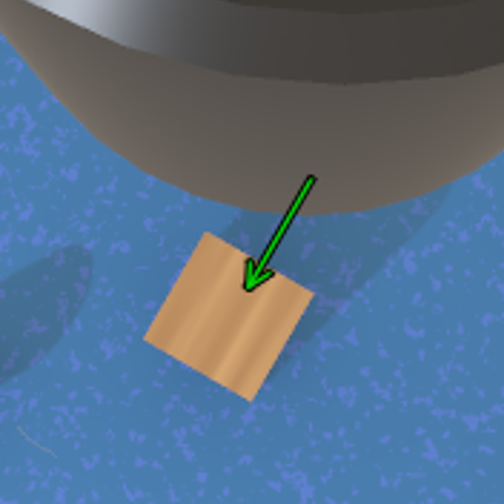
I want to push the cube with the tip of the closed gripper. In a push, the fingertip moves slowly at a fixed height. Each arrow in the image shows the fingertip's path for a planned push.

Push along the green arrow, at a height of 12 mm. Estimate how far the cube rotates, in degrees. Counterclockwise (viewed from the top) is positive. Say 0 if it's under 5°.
0
